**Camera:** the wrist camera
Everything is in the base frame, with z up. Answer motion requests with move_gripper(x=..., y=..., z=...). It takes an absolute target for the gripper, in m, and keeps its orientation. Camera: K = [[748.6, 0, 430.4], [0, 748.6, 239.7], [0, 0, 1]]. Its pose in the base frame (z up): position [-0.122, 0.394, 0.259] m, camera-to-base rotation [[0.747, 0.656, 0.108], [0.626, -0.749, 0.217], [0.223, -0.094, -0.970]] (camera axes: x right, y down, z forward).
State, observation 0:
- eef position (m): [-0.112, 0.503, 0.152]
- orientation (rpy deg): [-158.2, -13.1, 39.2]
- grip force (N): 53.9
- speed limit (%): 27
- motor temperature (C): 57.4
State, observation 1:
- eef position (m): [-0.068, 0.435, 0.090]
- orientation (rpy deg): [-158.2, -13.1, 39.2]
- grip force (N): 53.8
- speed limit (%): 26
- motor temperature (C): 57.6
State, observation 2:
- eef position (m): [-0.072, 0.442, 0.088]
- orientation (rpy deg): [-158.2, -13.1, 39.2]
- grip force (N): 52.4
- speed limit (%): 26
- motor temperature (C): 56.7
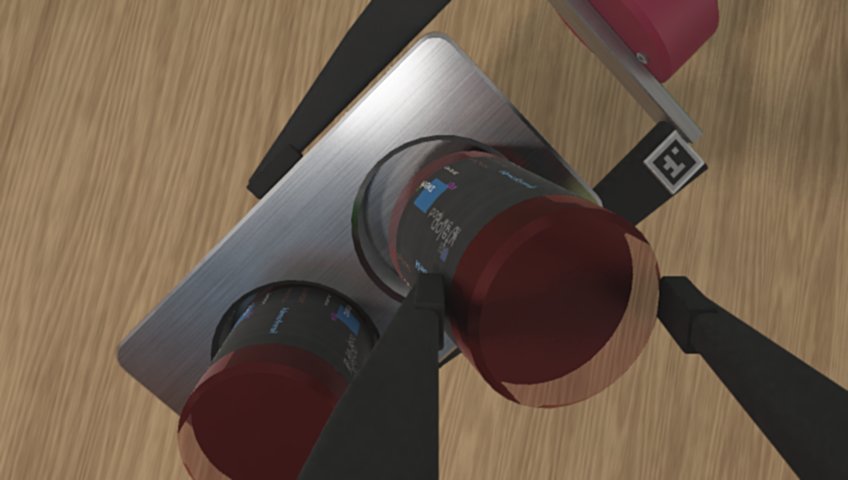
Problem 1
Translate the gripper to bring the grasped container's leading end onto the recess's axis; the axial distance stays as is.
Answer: move_gripper(x=-0.075, y=0.437, z=0.086)
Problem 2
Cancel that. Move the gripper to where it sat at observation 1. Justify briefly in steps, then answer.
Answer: Now at [-0.072, 0.442, 0.088]
Move by [0.004, -0.007, 0.002]
x: -0.072 + 0.004 = -0.068
y: 0.442 - 0.007 = 0.435
z: 0.088 + 0.002 = 0.090
Answer: move_gripper(x=-0.068, y=0.435, z=0.090)
